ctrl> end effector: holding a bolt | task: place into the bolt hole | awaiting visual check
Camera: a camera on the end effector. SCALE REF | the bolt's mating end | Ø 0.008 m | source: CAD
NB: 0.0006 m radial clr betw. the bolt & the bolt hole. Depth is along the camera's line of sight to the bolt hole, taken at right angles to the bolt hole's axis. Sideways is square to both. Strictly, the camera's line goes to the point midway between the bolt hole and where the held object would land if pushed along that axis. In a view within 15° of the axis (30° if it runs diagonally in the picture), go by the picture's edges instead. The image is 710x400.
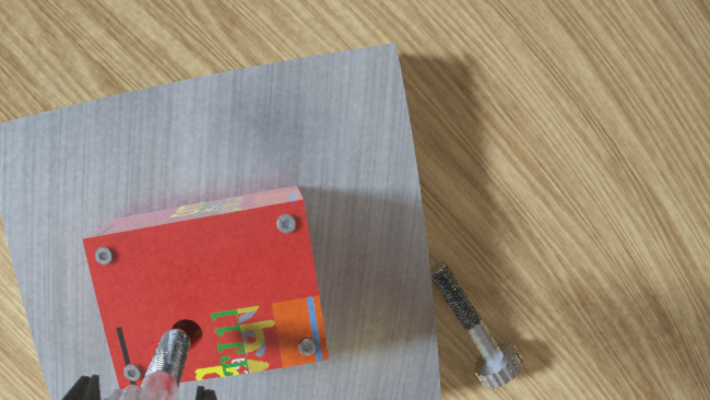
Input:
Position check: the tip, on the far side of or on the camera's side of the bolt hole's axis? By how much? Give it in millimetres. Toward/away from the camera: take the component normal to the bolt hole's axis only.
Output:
Camera's side, 2 mm
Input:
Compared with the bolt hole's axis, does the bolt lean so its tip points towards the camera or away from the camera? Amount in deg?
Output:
Away, 1°
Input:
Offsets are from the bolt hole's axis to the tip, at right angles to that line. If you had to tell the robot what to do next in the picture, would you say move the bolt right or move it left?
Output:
I'd say move it right.
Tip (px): [175, 342]
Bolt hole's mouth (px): [186, 334]
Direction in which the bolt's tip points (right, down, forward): [0.05, -0.17, 0.98]
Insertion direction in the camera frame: [0.07, -0.18, 0.98]
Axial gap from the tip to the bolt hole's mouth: 13 mm
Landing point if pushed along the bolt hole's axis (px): [182, 326]
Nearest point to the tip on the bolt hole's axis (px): [180, 351]
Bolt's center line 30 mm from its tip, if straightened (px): [155, 392]
